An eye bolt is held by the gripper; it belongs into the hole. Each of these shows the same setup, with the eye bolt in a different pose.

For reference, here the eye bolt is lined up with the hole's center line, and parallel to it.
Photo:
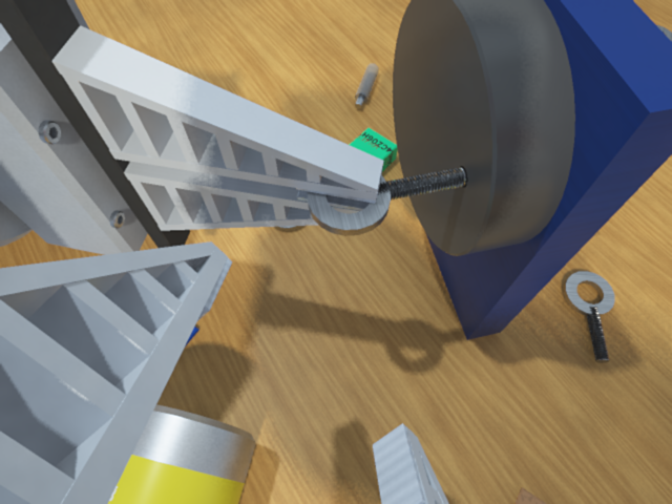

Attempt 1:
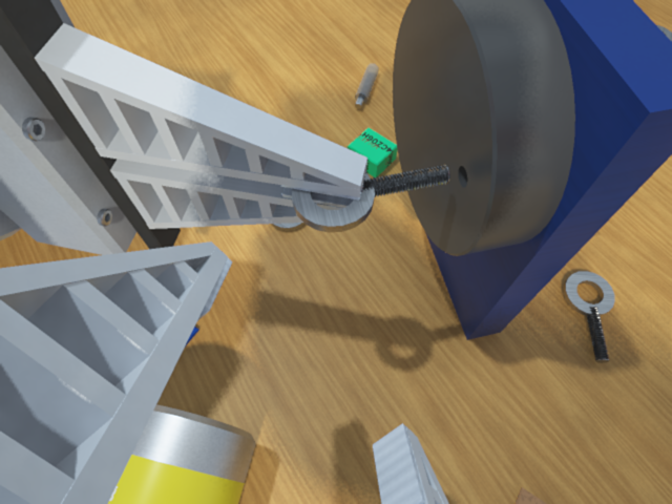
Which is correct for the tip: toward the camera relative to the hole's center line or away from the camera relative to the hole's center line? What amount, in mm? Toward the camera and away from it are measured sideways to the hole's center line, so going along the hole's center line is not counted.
1 mm away
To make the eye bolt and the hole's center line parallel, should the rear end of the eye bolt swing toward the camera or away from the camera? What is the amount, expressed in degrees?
0.0 deg
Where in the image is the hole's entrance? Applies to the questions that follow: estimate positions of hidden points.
(462, 176)
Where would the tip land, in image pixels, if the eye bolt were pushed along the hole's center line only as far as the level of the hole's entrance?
(460, 171)

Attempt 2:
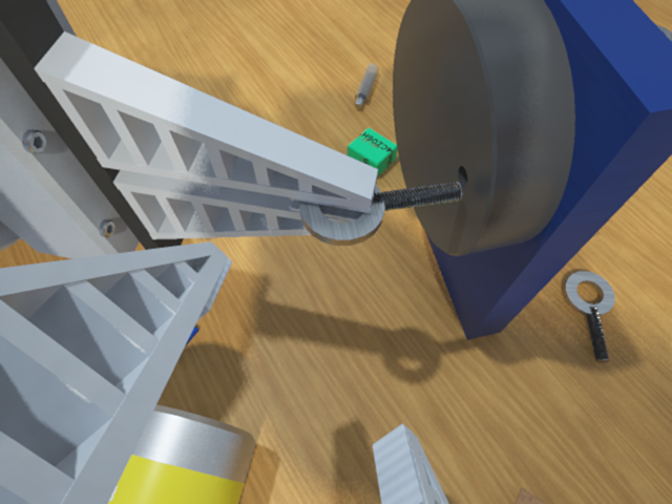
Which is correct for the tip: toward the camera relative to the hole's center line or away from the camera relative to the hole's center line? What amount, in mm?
2 mm toward
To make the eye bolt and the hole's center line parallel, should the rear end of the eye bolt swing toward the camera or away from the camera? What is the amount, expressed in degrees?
0.3 deg away
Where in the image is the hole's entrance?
(462, 176)
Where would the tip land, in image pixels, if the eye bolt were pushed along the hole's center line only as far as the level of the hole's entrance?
(468, 189)

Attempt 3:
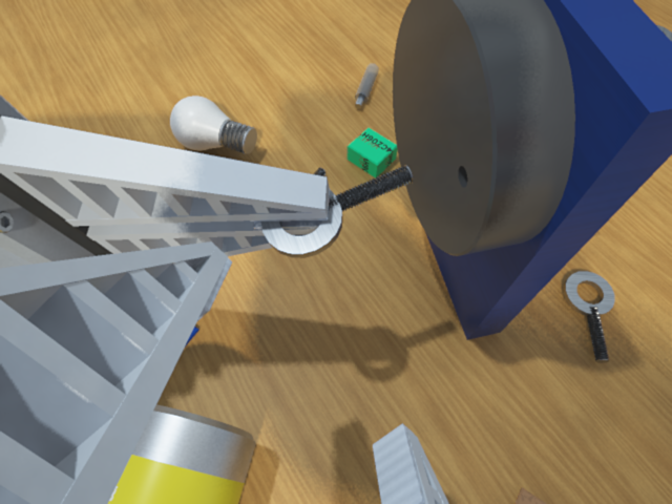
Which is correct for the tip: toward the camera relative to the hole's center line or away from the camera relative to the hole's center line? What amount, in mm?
2 mm away
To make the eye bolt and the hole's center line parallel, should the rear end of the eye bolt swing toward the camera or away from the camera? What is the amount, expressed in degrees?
1.2 deg toward
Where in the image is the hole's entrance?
(462, 176)
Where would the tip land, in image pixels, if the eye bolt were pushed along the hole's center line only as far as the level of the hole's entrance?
(457, 164)

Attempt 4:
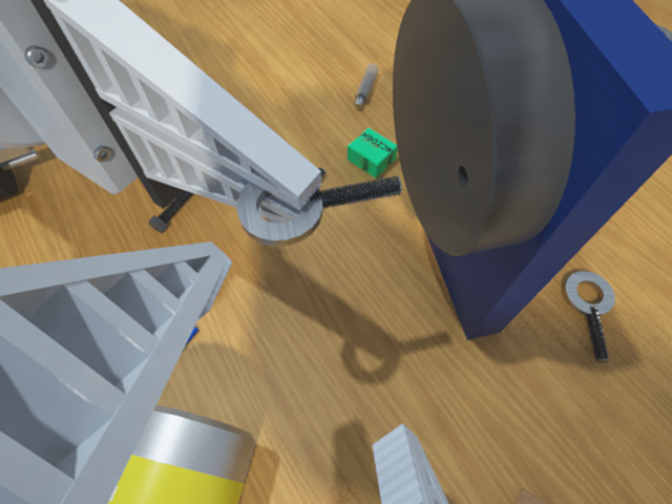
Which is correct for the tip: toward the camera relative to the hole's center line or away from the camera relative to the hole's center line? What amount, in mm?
1 mm toward
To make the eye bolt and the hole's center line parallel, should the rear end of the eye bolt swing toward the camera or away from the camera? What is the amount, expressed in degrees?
0.0 deg
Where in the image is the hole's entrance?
(462, 176)
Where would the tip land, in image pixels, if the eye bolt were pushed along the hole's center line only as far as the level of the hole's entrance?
(463, 173)

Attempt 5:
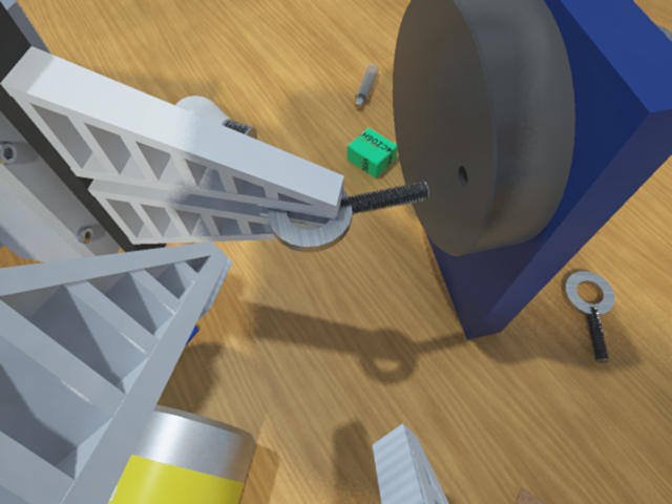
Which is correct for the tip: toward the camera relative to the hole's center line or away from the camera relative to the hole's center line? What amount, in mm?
1 mm toward
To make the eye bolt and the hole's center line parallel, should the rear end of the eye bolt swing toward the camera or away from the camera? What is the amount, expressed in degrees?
0.7 deg toward
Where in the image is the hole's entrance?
(462, 176)
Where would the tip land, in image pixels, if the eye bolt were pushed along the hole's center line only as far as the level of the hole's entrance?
(464, 183)

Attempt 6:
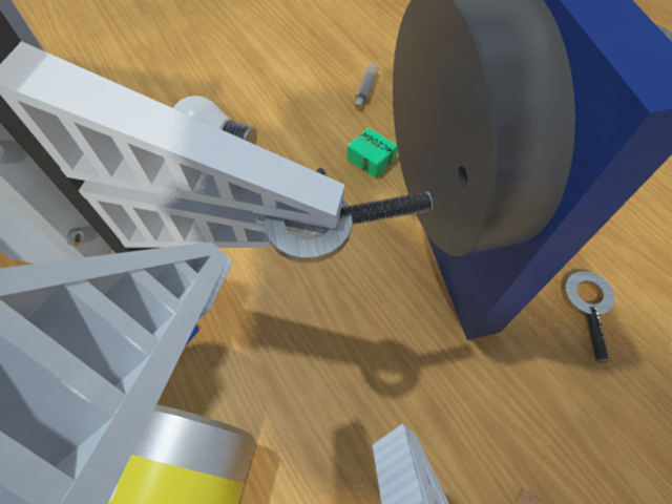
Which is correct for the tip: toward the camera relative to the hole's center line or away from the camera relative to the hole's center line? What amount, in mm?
5 mm toward
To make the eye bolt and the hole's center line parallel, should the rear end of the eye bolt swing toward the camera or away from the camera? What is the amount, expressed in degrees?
0.6 deg toward
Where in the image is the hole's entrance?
(462, 176)
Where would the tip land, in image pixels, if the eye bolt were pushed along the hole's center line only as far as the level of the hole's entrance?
(473, 193)

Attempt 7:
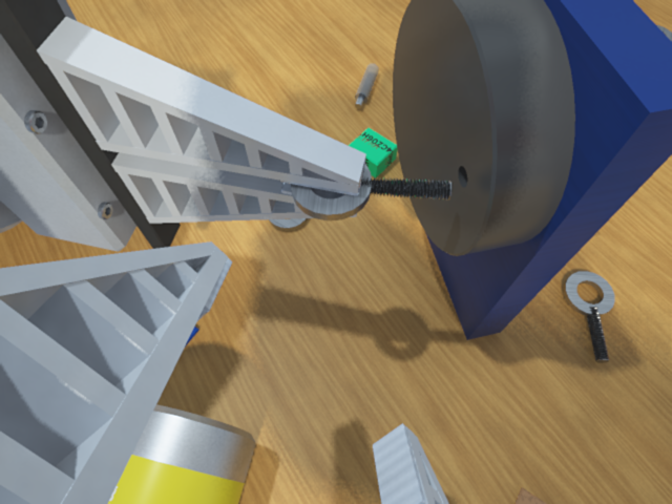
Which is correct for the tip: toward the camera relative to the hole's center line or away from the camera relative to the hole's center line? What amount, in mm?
2 mm toward
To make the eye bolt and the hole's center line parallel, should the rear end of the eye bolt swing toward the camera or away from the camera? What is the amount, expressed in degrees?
10.8 deg toward
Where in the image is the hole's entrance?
(462, 176)
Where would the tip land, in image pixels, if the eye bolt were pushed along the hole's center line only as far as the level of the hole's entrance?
(467, 187)
